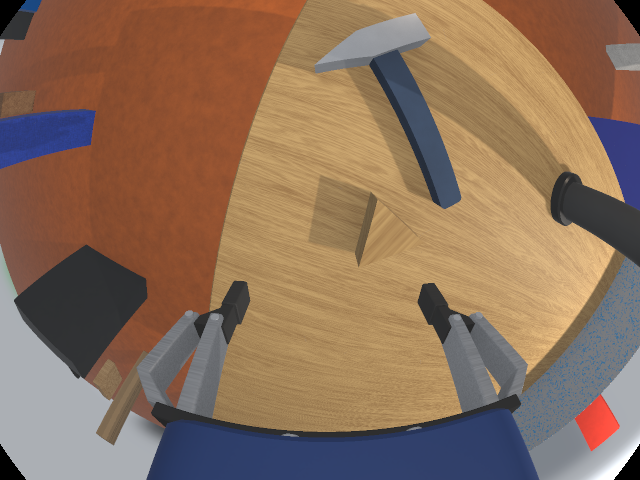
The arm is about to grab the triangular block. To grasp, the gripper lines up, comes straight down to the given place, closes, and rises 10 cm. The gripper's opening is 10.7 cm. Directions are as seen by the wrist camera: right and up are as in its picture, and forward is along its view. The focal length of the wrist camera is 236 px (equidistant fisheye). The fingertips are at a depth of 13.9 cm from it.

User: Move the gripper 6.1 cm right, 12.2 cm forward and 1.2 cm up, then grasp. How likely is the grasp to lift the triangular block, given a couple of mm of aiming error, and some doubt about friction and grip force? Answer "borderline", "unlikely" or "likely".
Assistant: borderline

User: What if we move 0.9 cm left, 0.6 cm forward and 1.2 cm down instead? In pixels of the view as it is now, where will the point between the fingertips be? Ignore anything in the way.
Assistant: [321, 310]

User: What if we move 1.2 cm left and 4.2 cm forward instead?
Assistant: [317, 282]

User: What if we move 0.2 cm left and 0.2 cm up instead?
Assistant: [333, 290]

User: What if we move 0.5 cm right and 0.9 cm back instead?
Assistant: [345, 298]

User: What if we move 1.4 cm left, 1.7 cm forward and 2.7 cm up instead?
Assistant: [313, 249]

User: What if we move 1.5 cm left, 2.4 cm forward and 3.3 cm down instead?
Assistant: [312, 330]

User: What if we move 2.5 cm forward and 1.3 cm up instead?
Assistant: [334, 268]

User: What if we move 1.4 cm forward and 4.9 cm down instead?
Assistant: [333, 355]
